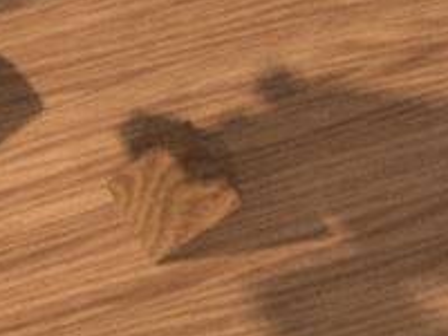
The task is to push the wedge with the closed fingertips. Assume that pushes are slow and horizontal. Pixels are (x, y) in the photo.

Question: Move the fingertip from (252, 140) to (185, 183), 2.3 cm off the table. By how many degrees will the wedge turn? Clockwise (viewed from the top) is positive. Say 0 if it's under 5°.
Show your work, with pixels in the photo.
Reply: In the photo, it goes mostly left.
The center of mass is at (184, 185).
The push's line passes through the center of mass.
Pushing left, through the center of mass, slides it with almost no turn.
Answer: 0
